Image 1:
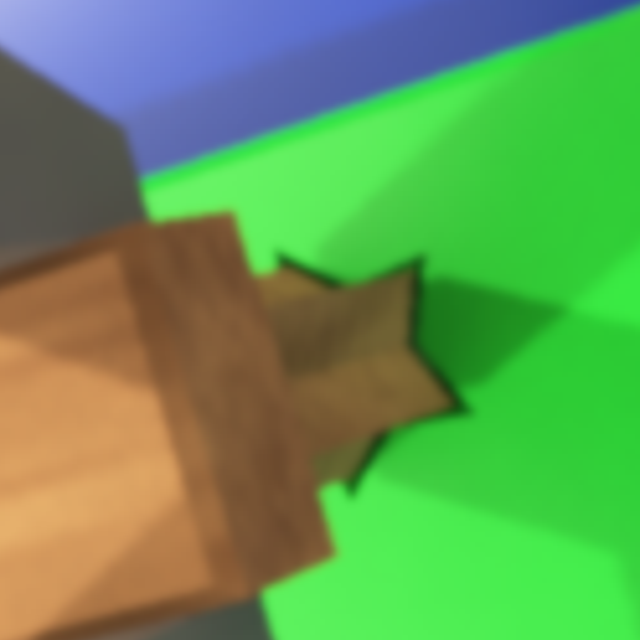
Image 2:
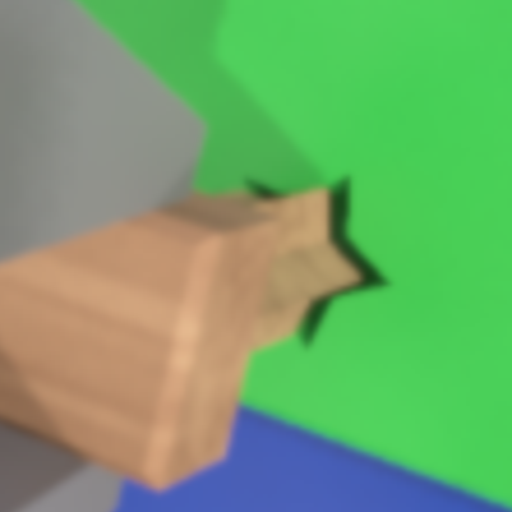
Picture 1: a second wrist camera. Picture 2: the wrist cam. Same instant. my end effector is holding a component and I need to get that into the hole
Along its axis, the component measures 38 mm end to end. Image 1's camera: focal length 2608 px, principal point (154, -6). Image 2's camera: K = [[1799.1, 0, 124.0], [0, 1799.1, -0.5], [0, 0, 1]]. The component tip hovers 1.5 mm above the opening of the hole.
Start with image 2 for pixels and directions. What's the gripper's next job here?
Shift the component 0.5 mm toward the viewer. Then guide it straight in.
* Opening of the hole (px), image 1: (349, 363)
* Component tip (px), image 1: (349, 362)
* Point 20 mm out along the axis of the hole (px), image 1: (202, 407)
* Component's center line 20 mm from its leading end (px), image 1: (199, 407)
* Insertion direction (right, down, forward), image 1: [0.45, 0.01, 0.89]
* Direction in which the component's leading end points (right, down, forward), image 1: [0.45, 0.01, 0.89]
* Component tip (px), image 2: (287, 254)
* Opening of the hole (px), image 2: (301, 254)
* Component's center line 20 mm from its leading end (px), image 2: (187, 285)
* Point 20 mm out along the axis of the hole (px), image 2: (203, 284)
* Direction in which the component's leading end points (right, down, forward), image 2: [0.45, 0.01, 0.89]
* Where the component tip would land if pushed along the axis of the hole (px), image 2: (294, 252)
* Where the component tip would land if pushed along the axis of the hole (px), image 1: (359, 359)
